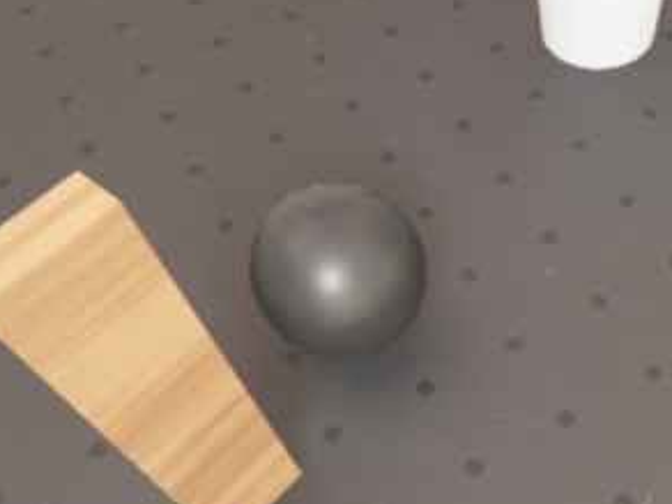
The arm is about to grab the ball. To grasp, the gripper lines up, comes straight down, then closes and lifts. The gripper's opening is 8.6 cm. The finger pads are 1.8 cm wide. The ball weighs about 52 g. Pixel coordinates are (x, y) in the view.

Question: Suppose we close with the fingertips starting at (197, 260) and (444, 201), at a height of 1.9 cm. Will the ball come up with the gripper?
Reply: No.
